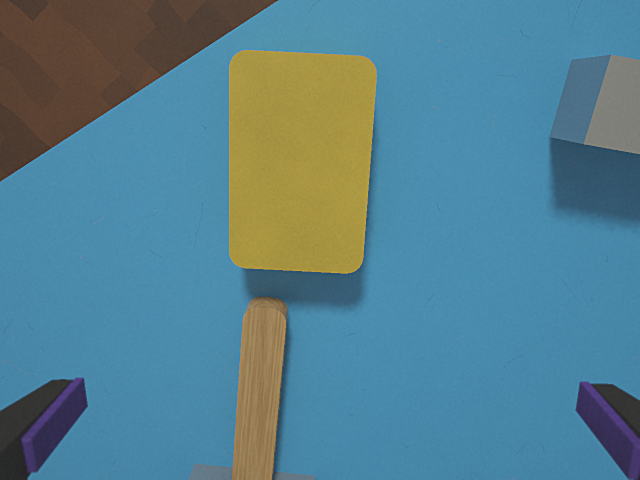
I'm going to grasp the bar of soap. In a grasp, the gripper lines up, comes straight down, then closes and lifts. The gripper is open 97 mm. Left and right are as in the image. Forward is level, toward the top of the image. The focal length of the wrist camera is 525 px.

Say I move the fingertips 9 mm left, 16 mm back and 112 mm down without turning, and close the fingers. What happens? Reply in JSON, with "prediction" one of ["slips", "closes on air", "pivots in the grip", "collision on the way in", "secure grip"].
{"prediction": "closes on air"}
